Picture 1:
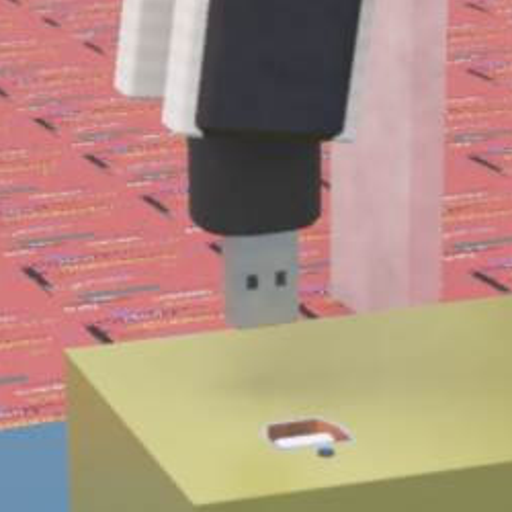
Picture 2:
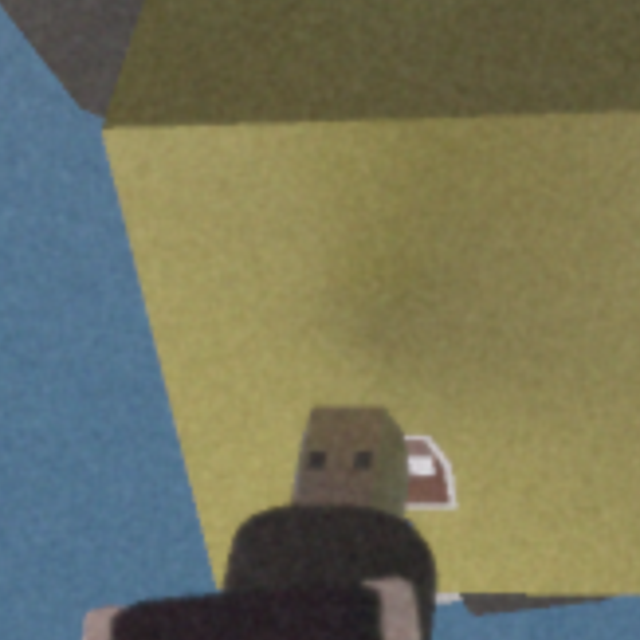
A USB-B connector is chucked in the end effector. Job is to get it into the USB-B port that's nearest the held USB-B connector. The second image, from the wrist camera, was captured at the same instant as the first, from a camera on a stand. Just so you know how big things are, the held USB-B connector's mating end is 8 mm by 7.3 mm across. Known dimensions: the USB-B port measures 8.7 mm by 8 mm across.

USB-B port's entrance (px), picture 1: (304, 433)
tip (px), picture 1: (257, 317)
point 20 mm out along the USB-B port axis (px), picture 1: (304, 266)
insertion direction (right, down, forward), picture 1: [0.04, 0.93, 0.37]
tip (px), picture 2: (355, 437)
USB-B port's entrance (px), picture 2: (394, 472)
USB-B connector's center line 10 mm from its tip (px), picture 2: (338, 538)
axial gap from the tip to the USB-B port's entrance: 9.6 mm
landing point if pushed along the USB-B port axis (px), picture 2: (367, 349)
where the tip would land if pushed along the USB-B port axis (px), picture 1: (257, 393)
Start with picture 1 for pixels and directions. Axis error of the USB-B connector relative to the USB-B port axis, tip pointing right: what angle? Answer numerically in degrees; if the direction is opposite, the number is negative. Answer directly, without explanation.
0.7
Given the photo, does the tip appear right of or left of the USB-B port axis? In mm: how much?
left, 5.5 mm
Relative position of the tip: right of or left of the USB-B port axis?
left
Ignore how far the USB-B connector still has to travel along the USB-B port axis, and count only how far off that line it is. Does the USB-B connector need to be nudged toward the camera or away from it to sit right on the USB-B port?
Toward it
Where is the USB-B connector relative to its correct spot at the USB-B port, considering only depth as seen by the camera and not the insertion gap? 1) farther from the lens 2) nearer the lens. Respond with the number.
1
